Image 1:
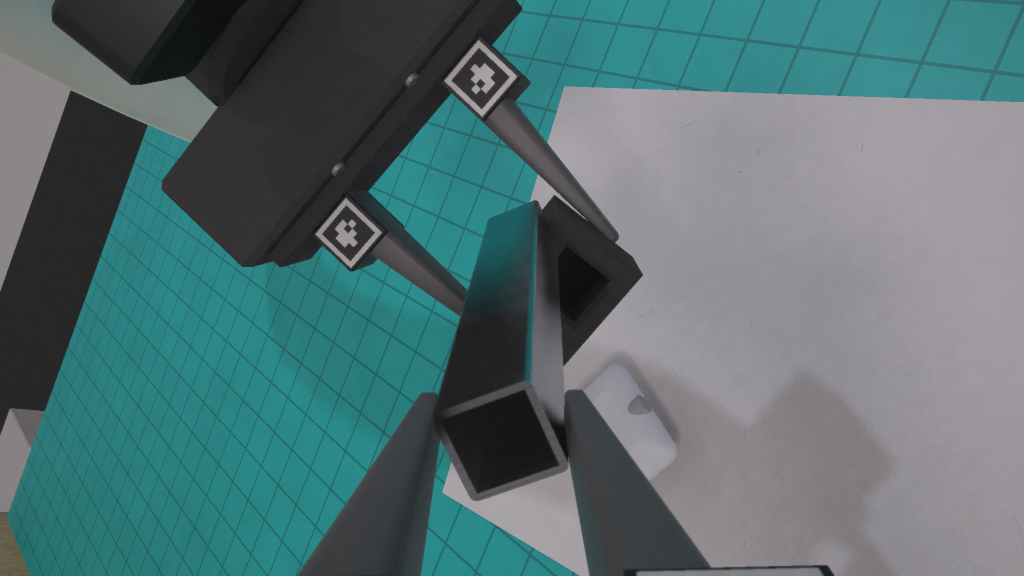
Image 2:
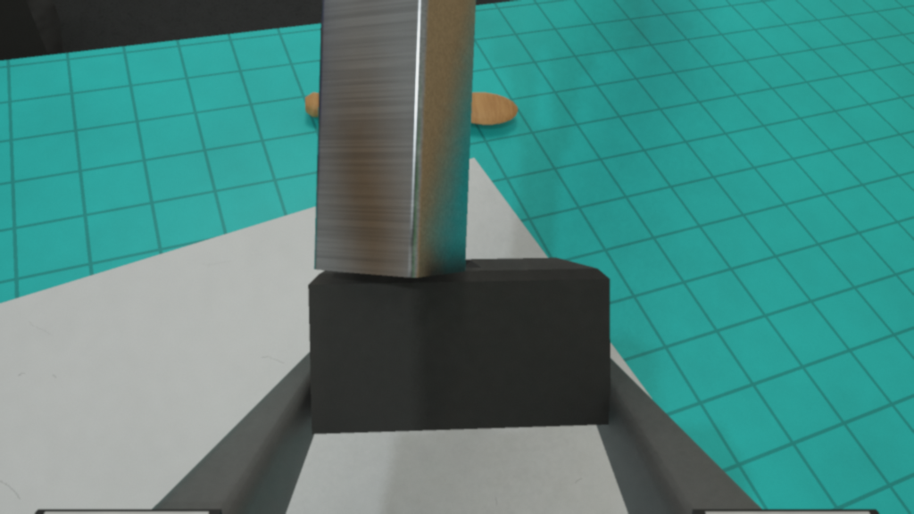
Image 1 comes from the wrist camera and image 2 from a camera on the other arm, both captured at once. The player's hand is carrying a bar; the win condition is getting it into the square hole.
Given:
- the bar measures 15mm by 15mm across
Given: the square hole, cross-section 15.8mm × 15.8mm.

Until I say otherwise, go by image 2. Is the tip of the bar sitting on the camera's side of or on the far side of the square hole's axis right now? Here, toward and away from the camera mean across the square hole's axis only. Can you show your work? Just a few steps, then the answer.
Image 2: leading end at (392, 270), square hole at (416, 264)
Image 1: leading end at (522, 234), square hole at (570, 286)
Let g be the gap along the axis, d the offset away from image 2's camera, and s the offset to the right in image 2
s ≈ -3.5 mm
In image 2 it looks -0.7 mm out along the axis: 1.0 g + 0.06 d = -0.7
In image 1 it looks -16.8 mm out along the axis: 0.29 g + 0.75 d + 0.6 s = -16.8
Solving: g = 0.5 mm, d = -19.8 mm
Final answer: camera's side
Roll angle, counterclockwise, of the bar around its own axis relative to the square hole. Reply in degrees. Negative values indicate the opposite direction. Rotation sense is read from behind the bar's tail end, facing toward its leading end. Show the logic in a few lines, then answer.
Across its leading end, its midline runs from (344, 266) to (443, 274)
Matched to the square hole, that would run from (334, 268) to (449, 272)
So it's rolled about 29° clockwise
Final answer: -29
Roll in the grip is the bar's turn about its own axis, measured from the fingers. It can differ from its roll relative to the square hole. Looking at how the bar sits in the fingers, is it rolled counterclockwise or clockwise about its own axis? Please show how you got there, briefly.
Across its leading end, its midline runs from (344, 266) to (443, 274)
Square in the fingers, that would run from (359, 265) to (429, 275)
So it's rolled about 22° counterclockwise
Final answer: counterclockwise
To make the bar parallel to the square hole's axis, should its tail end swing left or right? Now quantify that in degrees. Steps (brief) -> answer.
Leading end at (392, 270)
30 mm back along its center line: (400, 37)
If it were straight, that would be at (387, 37)
The difference has a component of 12.3 px right
At about 7.8 px/mm, that's 12.3 / 7.8 = 1.6 mm
Its tail end leans asin(1.6 / 30) = 3° that way, so its leading end points left
Final answer: left, 3 deg
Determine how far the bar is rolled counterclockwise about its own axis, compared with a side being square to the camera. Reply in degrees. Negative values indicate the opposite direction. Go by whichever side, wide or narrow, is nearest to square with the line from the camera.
-30
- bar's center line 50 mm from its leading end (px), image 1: (515, 295)
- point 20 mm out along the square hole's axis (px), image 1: (576, 308)
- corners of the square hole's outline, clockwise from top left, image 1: (567, 247), (611, 281), (574, 324), (531, 290)
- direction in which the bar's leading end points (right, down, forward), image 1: [0.04, -0.33, 0.94]
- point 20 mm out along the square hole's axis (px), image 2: (414, 138)
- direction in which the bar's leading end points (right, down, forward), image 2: [-0.04, 1.00, 0.05]
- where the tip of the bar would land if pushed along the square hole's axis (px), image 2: (392, 274)
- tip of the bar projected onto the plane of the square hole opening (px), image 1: (522, 233)
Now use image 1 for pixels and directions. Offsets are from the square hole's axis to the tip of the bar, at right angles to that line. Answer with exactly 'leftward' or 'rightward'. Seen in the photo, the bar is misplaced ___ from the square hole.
leftward
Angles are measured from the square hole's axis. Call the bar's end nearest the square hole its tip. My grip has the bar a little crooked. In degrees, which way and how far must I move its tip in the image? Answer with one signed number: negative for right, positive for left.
2°
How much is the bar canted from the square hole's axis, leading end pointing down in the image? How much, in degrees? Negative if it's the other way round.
-2
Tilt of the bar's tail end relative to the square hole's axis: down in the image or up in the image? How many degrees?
down, 2 deg
